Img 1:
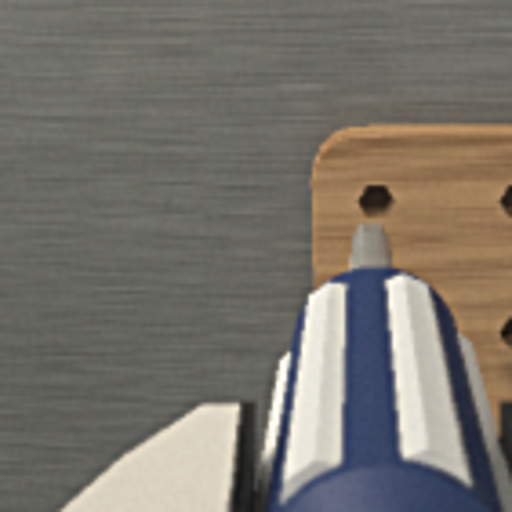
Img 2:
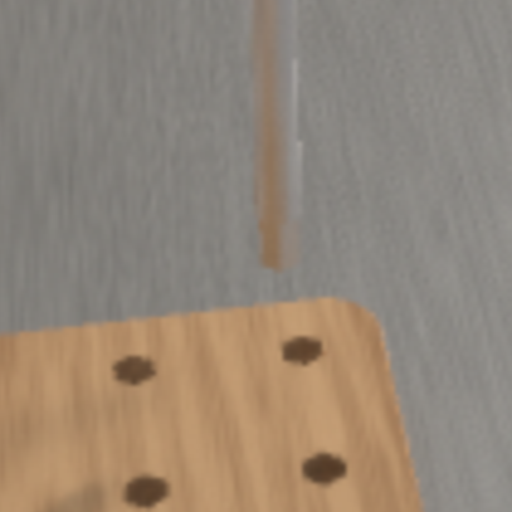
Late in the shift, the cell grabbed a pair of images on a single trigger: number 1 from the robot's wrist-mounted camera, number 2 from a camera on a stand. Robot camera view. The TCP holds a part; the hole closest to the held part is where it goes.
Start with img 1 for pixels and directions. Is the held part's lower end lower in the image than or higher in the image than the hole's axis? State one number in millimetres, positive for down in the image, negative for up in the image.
+2.6
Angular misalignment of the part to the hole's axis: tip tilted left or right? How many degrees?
left, 1.1 deg
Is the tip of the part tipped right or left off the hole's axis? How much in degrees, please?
left, 1.1 deg
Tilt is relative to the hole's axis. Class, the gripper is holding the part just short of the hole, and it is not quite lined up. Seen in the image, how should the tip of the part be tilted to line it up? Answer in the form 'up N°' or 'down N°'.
up 1.6°
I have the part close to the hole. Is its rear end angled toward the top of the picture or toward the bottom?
Top
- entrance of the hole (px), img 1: (376,201)
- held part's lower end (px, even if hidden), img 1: (370,238)
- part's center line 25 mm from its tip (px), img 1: (372,272)
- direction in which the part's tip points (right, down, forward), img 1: [0.05, -0.13, 0.99]
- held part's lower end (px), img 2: (279,259)
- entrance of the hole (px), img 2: (302,350)
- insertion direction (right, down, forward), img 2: [-0.02, 0.75, 0.66]
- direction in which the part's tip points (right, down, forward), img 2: [-0.05, 0.74, 0.67]
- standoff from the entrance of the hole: 19.3 mm
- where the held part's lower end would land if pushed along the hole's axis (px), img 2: (286,348)
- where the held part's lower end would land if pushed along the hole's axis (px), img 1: (371,213)
